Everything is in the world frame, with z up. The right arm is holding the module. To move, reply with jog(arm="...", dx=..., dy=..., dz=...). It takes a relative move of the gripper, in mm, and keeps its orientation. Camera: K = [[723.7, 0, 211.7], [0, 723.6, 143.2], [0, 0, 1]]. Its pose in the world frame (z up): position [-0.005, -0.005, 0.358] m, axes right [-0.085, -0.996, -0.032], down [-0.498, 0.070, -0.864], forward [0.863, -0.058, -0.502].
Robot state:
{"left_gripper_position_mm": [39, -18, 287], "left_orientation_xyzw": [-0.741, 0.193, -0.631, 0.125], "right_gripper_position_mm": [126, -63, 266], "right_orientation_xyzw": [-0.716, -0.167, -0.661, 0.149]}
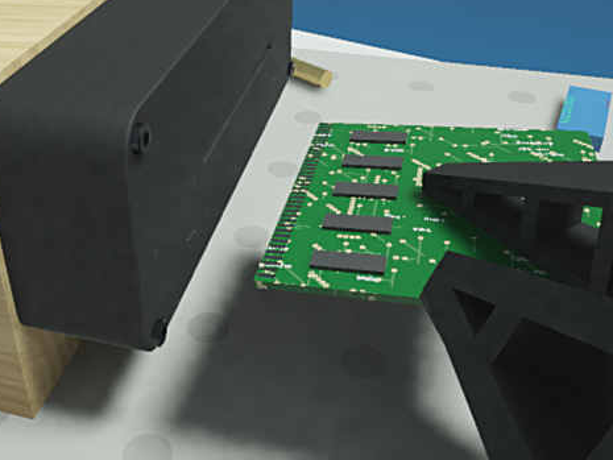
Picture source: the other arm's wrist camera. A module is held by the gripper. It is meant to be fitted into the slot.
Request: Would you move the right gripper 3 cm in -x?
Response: jog(arm="right", dx=-30, dy=0, dz=0)
